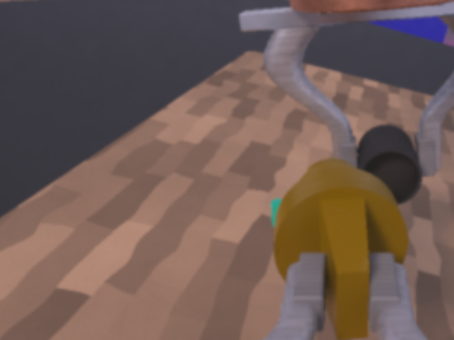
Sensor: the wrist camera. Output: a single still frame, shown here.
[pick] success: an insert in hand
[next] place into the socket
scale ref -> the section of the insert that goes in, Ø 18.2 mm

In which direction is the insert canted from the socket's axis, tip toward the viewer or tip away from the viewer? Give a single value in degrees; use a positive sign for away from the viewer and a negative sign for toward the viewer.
-1
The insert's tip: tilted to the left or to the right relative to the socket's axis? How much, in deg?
Left, 7 degrees
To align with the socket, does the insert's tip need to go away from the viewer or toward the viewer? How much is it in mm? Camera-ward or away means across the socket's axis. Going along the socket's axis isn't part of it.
Away, 3.7 mm
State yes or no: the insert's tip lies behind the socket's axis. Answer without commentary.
No
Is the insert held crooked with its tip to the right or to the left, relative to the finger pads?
Left
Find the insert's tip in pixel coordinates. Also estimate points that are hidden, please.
(330, 182)
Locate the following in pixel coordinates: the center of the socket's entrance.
(390, 177)
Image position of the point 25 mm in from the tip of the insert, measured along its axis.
(338, 226)
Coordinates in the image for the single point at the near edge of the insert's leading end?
(328, 158)
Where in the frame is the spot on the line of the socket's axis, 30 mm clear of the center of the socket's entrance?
(400, 228)
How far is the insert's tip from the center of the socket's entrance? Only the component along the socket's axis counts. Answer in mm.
7.7 mm
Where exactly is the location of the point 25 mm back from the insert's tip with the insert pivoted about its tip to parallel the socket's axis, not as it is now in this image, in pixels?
(326, 226)
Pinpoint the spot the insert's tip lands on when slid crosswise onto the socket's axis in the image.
(392, 188)
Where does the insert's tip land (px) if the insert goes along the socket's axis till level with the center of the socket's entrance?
(331, 171)
